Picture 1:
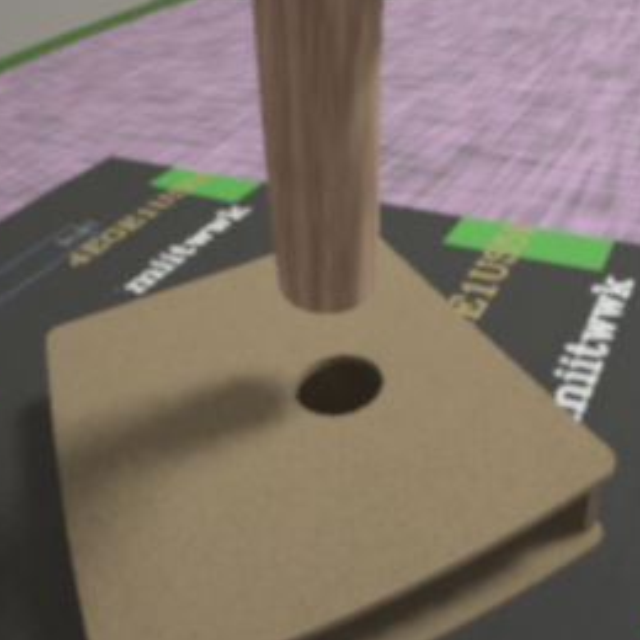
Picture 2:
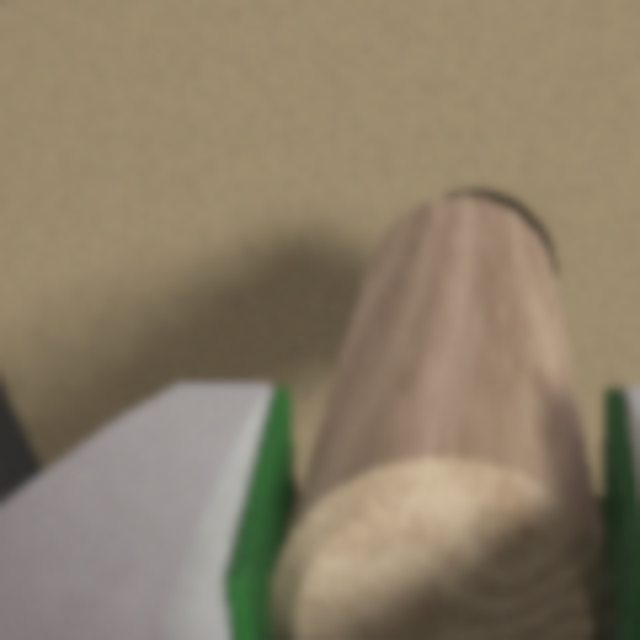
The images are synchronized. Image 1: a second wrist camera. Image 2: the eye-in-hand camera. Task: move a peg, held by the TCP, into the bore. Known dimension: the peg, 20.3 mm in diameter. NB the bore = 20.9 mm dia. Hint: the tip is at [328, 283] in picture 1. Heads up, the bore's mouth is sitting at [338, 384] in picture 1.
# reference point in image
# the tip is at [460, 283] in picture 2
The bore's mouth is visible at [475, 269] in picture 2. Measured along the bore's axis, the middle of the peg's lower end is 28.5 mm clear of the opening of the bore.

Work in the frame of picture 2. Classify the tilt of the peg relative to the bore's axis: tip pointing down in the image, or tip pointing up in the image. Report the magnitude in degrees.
Up, 11°

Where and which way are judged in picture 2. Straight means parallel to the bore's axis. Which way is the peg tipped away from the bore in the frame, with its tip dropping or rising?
rising

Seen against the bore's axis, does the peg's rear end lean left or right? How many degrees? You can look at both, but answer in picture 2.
Right, 8°

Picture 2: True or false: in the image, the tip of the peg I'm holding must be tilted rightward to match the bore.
True
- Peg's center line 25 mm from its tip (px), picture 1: [323, 186]
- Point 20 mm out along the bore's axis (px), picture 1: [323, 316]
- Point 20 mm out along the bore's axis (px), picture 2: [451, 278]
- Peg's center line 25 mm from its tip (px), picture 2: [457, 349]
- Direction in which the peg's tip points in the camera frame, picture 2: [0.00, -0.27, 0.96]
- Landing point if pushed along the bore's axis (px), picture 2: [493, 270]
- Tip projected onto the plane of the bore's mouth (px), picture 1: [348, 383]

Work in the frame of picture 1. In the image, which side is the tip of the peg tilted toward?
Left

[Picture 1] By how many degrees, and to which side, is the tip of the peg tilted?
6° to the left
